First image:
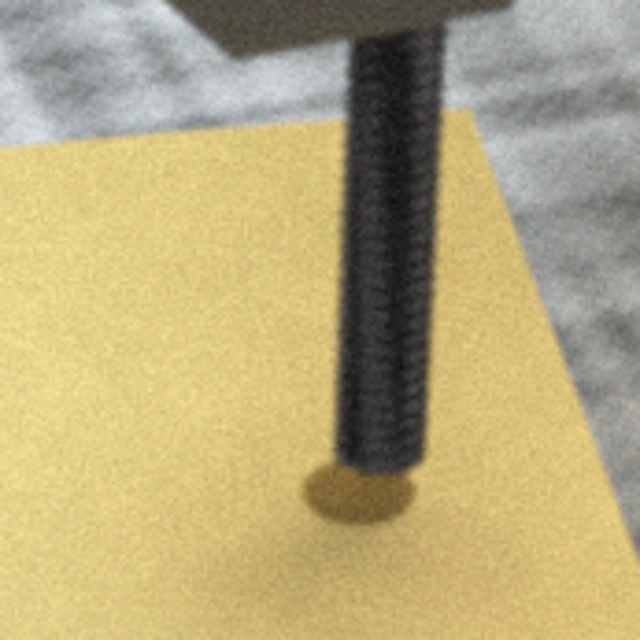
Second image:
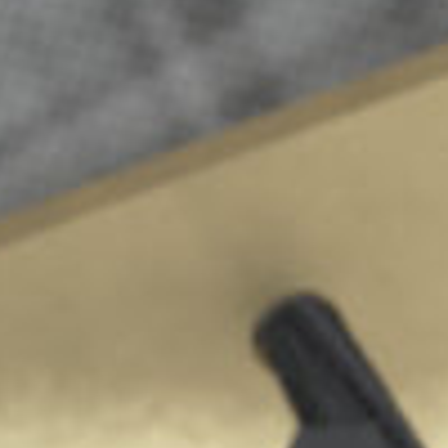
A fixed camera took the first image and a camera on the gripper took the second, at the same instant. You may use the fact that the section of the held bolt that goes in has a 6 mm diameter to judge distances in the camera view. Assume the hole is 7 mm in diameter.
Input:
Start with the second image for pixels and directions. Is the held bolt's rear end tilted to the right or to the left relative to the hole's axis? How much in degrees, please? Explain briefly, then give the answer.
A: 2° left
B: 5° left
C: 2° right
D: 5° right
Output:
Tip at (300, 333)
10 mm back along its center line: (328, 382)
If it were straight, that would be at (342, 383)
The difference has a component of 13.8 px to the left
At about 14.75 px/mm, that's 13.8 / 14.75 = 0.9 mm
Its rear end leans asin(0.9 / 10) = 5° that way, so its tip points to the right
Answer: B

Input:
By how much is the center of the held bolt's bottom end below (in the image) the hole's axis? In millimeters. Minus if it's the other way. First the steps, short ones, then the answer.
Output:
Tip at (300, 333), hole at (297, 335)
Gap along the axis ≈ 2.5 mm
Pushed straight in, it lands at (291, 321)
Its miss has a component of 13.6 px toward the top of the picture
Scale that way ≈ 12.68 px/mm
Offset = 13.6 / 12.68 = 1.1 mm
Answer: -1.1
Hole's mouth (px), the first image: (358, 491)
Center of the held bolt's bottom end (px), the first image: (379, 455)
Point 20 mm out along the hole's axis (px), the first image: (363, 214)
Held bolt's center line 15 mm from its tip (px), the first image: (388, 235)
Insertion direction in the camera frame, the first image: [-0.02, 0.83, 0.56]
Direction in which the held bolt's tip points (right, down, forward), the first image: [-0.04, 0.87, 0.49]
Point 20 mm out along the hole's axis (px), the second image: (386, 443)
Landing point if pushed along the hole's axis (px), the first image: (378, 487)

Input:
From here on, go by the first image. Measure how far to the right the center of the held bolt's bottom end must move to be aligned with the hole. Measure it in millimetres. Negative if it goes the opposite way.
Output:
-1.2
